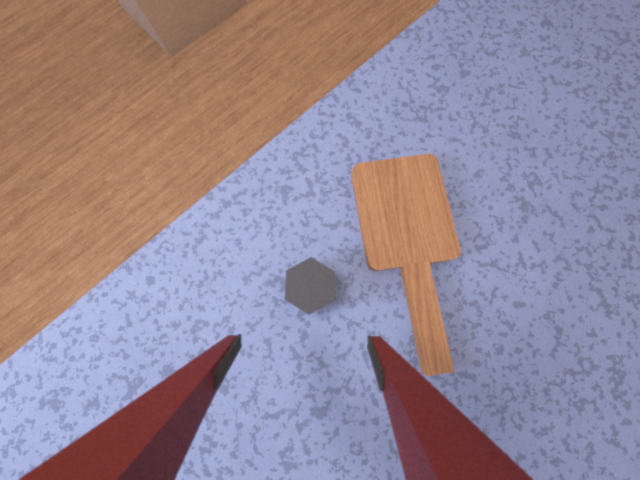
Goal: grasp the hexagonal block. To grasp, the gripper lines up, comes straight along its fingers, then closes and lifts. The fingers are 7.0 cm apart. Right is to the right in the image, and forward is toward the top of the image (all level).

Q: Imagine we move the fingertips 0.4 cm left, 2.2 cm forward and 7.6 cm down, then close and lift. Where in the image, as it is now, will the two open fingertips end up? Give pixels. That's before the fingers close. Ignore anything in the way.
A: [265, 296] and [346, 297]

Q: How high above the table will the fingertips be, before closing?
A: 4.3 cm

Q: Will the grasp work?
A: No

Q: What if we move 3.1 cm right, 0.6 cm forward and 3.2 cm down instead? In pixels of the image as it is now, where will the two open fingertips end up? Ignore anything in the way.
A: [302, 322] and [404, 322]

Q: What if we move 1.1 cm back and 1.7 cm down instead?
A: [249, 353] and [363, 355]

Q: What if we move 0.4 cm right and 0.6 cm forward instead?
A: [250, 328] and [374, 329]

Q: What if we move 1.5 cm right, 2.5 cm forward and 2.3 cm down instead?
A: [277, 293] and [383, 294]

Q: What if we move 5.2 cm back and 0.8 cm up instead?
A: [230, 455] and [374, 457]

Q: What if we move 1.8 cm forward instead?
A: [243, 306] and [366, 307]

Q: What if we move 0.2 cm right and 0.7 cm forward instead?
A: [245, 327] and [369, 329]
